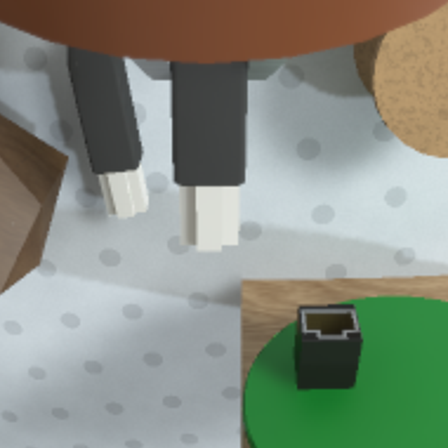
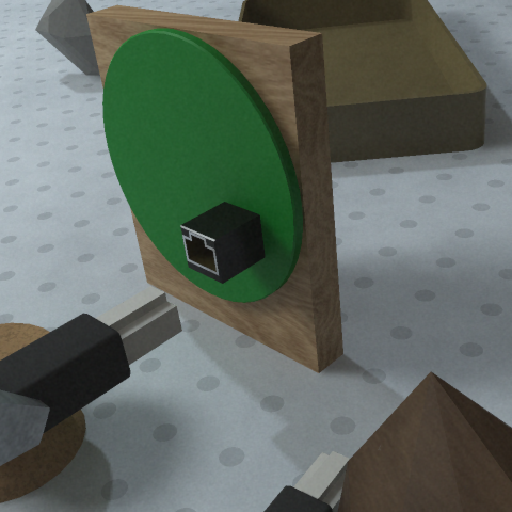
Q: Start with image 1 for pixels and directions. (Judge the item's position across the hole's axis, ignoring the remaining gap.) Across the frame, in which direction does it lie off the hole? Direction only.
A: left
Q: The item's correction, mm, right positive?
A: 28.2 mm
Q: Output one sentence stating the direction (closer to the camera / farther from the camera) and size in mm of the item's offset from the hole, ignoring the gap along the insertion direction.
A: The item is 15.6 mm closer to the camera.
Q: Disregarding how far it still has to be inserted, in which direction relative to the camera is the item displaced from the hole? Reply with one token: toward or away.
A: toward
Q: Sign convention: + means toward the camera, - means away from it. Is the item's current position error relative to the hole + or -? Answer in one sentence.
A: The error is +.
